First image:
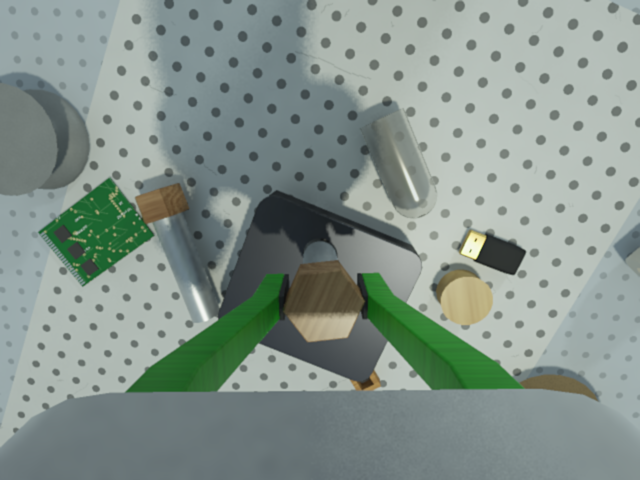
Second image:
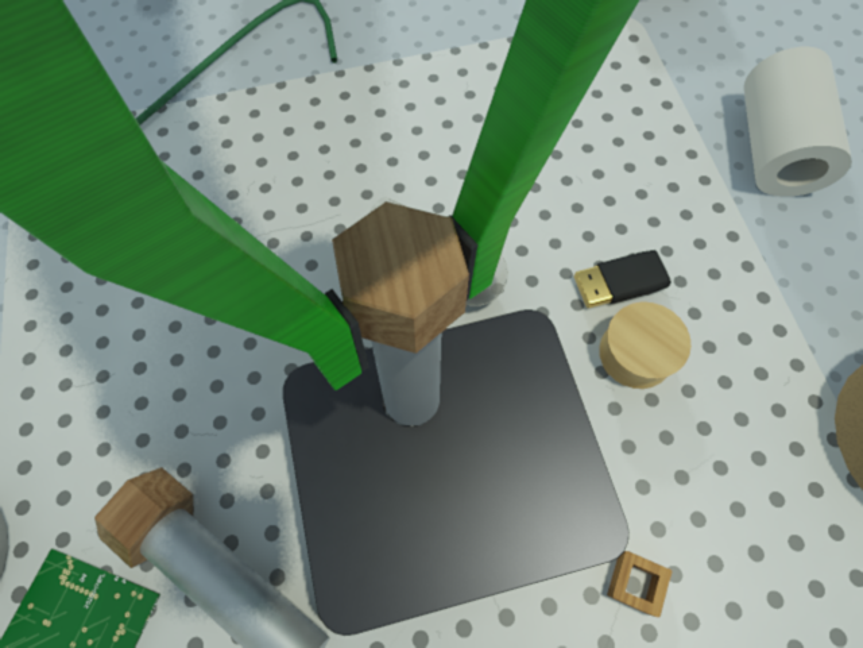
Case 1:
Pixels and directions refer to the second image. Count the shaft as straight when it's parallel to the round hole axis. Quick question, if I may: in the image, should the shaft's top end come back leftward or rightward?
It should come back 3° leftward.
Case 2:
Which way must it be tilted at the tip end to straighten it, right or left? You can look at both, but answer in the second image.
right
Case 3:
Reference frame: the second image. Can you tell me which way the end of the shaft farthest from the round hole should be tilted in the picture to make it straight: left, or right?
Left
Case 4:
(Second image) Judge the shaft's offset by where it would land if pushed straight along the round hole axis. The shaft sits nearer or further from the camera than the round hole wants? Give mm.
Nearer, 0.9 mm.
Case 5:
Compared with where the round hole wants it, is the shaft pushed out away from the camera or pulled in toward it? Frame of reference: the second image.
Pulled in
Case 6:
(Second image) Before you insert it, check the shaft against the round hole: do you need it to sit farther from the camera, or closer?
Farther
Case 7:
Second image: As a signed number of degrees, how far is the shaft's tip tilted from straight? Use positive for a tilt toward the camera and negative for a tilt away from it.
+5°
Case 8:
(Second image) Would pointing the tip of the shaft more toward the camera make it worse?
Yes
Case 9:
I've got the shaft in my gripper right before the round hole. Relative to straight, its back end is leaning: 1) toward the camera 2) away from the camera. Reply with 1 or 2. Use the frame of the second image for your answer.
2
